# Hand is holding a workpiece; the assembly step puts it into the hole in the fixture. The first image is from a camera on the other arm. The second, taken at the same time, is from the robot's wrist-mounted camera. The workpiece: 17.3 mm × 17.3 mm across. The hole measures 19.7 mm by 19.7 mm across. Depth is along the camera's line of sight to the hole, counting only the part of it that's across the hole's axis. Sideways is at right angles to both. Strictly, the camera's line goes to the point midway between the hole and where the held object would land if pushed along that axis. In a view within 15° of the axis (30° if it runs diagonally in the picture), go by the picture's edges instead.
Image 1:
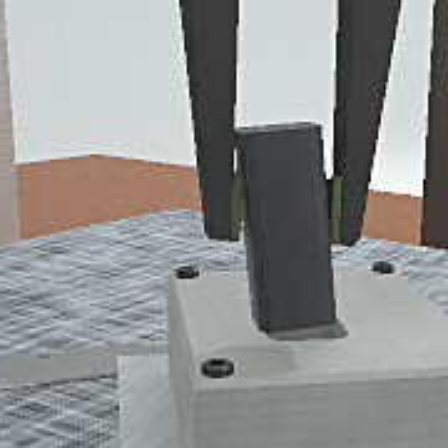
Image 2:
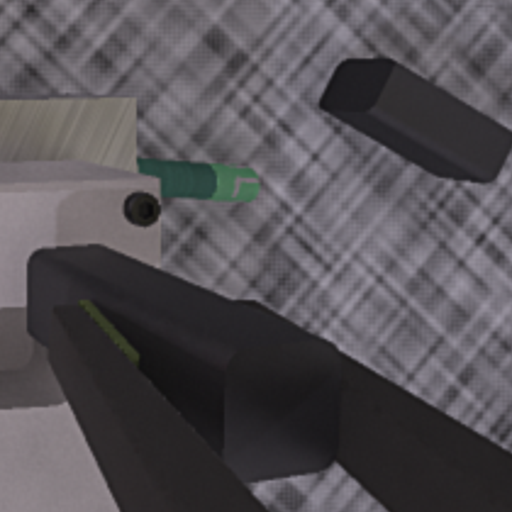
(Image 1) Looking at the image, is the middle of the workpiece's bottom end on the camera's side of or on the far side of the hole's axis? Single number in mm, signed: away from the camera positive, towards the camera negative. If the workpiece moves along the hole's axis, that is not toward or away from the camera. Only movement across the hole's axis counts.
-15.3
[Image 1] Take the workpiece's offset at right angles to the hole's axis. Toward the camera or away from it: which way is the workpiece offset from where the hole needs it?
Toward
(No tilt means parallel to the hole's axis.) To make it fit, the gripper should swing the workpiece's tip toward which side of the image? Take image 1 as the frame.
Left
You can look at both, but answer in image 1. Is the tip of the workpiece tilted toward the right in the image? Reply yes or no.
yes
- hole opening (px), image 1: (303, 327)
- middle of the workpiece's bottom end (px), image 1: (293, 319)
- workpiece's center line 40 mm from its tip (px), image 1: (277, 138)
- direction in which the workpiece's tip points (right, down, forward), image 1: [0.07, 0.96, 0.28]
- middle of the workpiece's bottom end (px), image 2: (69, 291)
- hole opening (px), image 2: (26, 357)
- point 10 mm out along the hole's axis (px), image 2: (52, 380)
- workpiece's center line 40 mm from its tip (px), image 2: (265, 401)
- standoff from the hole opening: 6.8 mm
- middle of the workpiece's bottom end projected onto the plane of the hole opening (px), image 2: (50, 281)
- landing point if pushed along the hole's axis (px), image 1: (293, 347)
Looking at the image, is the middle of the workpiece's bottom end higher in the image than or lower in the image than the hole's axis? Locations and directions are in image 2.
higher
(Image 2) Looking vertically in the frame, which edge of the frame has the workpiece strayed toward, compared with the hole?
The top edge
